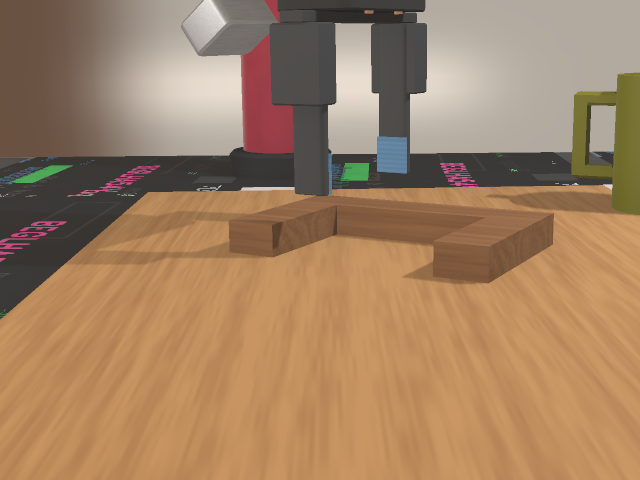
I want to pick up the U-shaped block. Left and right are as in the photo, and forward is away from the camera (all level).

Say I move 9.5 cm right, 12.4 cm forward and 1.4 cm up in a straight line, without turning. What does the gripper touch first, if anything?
Nothing
